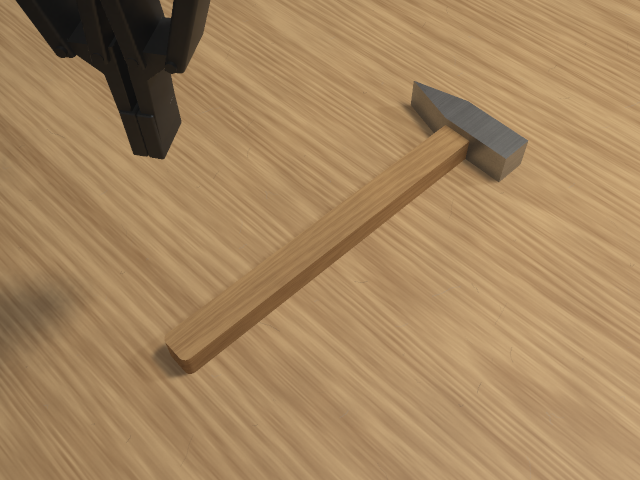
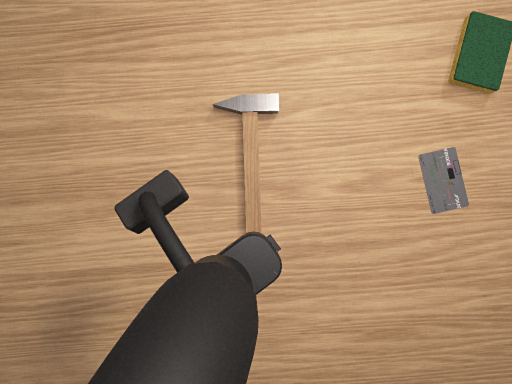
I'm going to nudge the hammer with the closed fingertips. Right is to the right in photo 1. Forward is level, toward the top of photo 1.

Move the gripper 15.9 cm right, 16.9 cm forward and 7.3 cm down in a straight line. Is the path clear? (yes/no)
yes
